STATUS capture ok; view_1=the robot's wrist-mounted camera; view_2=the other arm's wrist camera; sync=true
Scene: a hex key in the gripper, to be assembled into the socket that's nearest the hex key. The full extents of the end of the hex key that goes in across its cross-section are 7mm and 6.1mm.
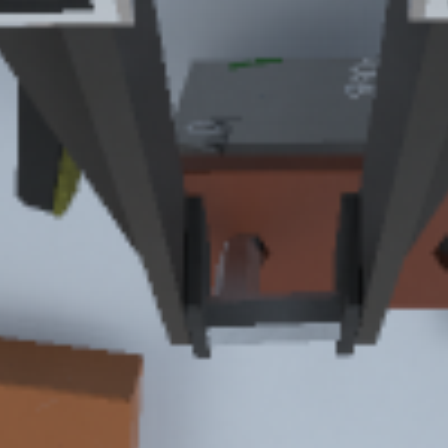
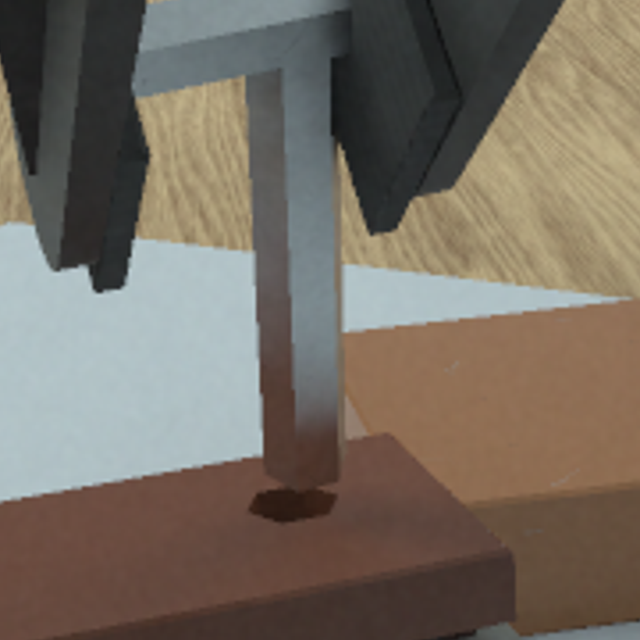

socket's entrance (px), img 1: (247, 252)
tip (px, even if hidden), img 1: (240, 255)
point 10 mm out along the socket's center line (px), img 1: (242, 283)
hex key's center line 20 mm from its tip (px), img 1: (237, 283)
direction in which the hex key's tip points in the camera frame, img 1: [0.03, -0.26, 0.97]
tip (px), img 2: (305, 467)
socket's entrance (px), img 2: (292, 503)
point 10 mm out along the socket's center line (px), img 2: (285, 388)
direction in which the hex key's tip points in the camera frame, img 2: [0.04, 0.83, 0.56]
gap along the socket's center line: 3.7 mm
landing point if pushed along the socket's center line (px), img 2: (308, 509)
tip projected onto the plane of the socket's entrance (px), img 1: (242, 244)
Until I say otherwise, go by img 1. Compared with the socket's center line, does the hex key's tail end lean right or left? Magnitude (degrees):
0.8° right
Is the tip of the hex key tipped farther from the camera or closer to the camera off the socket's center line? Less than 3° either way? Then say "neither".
farther
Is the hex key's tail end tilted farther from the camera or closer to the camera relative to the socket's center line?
closer
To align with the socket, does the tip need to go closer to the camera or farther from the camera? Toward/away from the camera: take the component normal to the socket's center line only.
farther
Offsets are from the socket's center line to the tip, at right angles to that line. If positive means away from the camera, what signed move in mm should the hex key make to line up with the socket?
+1.5 mm
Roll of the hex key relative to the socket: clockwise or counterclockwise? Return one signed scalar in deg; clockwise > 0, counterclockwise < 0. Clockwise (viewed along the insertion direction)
-1.5
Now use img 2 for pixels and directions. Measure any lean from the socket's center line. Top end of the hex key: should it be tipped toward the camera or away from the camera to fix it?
away
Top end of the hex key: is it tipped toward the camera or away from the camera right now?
toward
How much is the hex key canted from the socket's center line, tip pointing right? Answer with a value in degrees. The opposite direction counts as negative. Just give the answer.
-1.2
